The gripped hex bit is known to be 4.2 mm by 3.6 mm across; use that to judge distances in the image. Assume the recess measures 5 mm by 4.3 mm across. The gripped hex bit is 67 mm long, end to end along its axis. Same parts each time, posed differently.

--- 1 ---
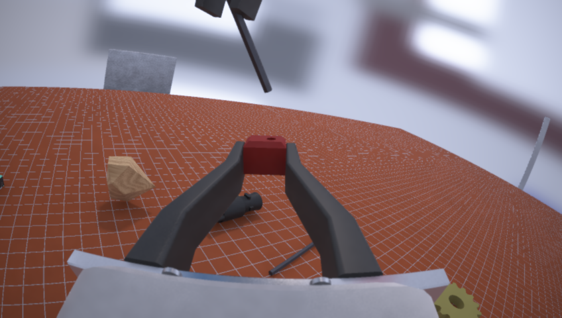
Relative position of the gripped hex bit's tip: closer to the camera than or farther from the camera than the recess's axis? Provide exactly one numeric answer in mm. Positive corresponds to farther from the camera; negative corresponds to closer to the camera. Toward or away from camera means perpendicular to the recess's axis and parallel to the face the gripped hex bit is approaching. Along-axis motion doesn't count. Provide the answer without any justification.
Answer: -1.1

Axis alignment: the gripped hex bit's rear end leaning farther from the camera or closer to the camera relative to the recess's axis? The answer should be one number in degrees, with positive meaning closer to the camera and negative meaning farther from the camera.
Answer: 10

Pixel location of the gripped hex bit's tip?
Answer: [268, 91]

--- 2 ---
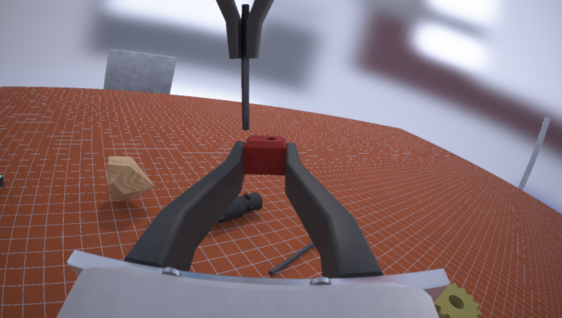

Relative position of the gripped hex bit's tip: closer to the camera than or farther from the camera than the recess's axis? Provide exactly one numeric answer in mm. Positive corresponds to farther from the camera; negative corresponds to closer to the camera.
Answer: 17.7

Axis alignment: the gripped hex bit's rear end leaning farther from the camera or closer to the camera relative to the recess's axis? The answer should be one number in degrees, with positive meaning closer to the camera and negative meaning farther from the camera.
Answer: 2

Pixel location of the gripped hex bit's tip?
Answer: [246, 129]

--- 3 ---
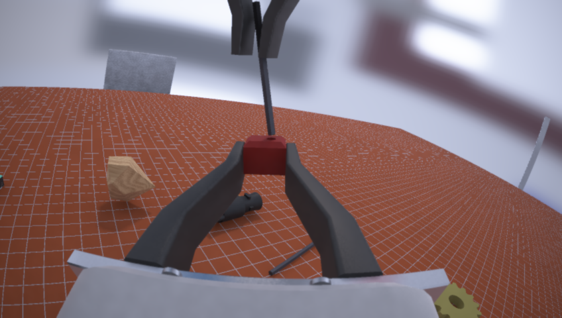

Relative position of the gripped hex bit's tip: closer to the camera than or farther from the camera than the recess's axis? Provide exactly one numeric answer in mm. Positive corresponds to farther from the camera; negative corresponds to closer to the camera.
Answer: 2.9

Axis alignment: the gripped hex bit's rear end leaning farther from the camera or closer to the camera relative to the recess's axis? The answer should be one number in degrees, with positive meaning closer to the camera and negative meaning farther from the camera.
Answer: -6

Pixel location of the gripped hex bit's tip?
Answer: [271, 134]

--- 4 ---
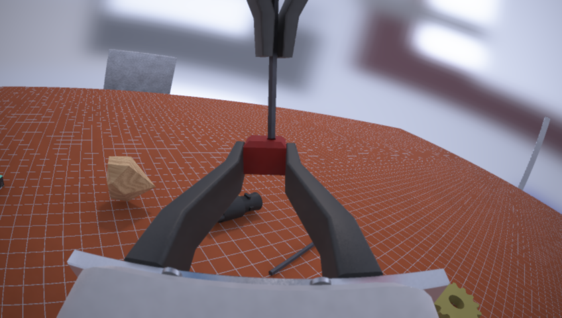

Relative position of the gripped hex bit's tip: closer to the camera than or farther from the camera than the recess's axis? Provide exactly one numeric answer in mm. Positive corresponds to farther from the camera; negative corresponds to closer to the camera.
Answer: 0.1

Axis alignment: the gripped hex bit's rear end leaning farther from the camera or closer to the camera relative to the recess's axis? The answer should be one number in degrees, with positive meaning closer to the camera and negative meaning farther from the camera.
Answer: 0

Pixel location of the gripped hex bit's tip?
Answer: [271, 137]

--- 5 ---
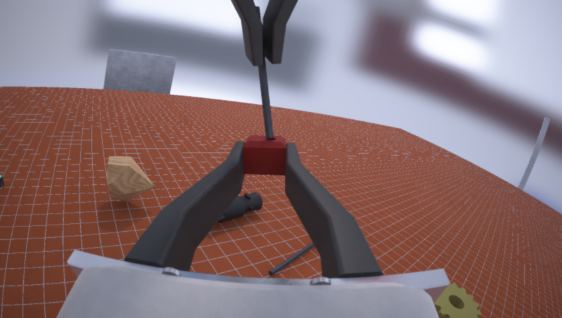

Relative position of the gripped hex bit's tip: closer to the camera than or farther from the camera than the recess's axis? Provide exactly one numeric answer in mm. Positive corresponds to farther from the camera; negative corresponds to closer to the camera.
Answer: -0.9

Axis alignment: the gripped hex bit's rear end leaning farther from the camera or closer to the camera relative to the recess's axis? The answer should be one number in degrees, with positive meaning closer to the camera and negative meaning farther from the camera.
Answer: -13

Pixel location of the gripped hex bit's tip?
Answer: [269, 138]

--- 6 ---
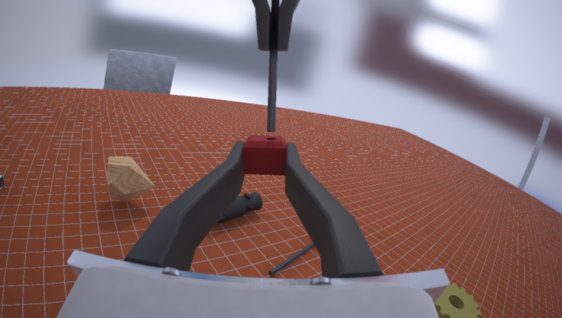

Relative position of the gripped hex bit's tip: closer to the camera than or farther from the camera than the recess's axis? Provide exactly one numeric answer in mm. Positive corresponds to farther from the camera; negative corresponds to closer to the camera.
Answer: -2.4

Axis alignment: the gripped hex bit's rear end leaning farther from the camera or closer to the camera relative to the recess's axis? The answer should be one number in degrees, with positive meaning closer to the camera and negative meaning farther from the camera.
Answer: -8

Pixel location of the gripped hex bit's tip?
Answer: [271, 131]
